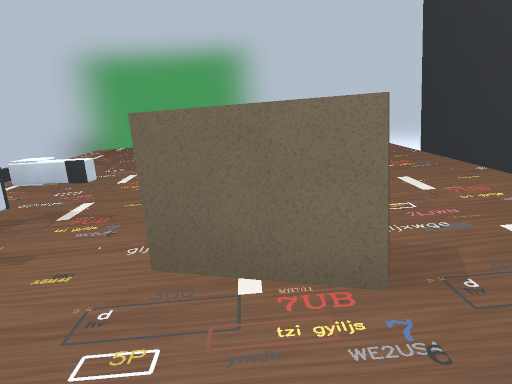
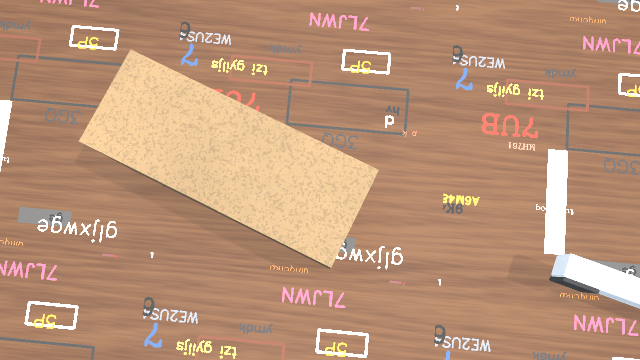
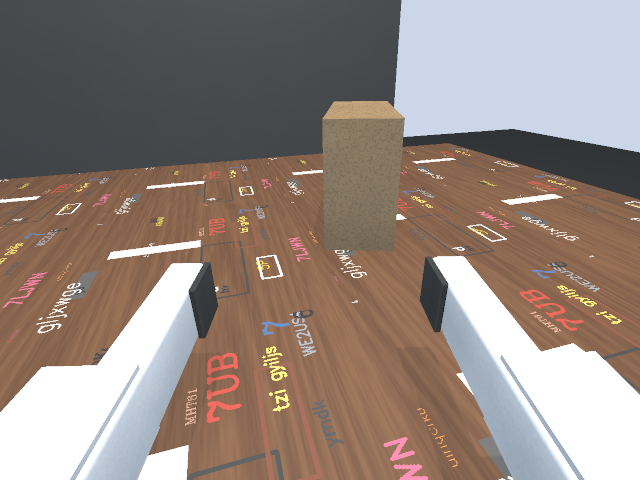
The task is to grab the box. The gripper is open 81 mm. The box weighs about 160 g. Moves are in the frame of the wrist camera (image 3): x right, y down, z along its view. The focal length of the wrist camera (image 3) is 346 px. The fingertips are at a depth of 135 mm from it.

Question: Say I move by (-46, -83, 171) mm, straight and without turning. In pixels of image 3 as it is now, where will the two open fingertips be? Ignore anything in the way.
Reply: (221, 165) and (312, 163)

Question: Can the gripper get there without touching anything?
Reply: No

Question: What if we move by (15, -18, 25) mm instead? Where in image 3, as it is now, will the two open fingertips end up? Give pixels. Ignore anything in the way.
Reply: (263, 239) and (439, 235)

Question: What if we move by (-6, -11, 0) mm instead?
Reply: (199, 256) and (406, 251)

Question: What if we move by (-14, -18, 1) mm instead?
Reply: (179, 238) and (386, 233)
